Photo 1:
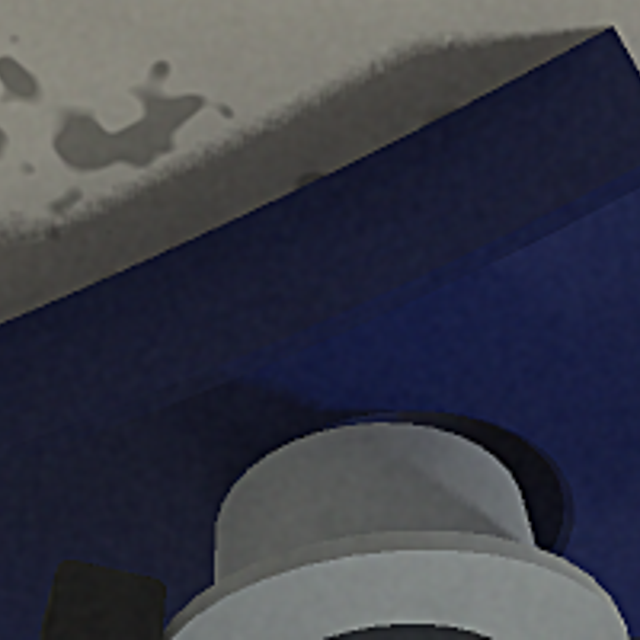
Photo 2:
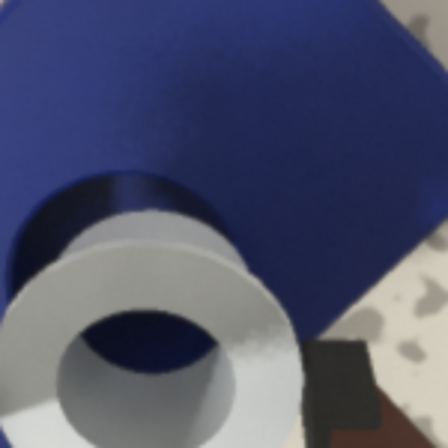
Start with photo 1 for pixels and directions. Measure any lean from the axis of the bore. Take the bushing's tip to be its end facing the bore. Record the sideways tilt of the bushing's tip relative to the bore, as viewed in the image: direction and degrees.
Left, 3°
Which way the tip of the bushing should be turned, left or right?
It should be turned to the right.
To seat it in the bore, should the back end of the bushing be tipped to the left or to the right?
left
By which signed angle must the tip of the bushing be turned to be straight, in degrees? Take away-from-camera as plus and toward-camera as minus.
-3°
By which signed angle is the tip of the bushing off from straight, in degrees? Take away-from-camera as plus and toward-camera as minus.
+3°
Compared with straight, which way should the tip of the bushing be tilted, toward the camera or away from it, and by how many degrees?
Toward the camera, 3°
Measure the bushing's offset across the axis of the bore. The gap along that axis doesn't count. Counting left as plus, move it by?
-2.6 mm
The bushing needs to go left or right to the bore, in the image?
Right
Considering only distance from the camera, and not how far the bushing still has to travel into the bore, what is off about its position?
It is too close to the camera
